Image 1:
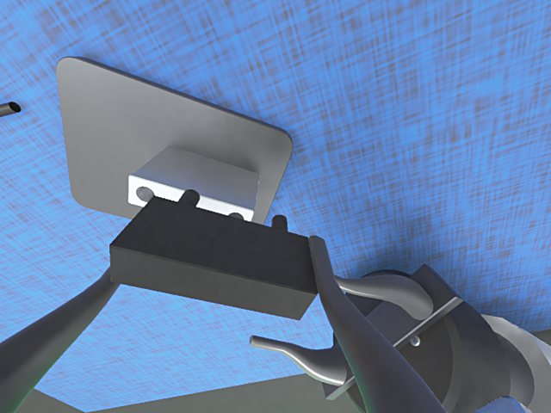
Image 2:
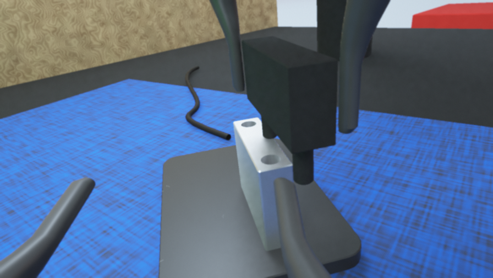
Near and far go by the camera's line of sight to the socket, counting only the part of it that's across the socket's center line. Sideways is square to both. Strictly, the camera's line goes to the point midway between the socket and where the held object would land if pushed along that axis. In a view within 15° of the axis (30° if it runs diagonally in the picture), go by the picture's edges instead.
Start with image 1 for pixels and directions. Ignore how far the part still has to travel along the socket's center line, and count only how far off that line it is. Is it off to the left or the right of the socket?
right
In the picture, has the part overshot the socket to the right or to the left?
It has overshot to the right.
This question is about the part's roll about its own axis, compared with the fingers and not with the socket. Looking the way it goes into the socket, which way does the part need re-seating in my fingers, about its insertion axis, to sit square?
Counterclockwise
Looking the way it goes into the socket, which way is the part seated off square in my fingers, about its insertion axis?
Clockwise
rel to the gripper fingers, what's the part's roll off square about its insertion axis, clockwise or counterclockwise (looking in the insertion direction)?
clockwise
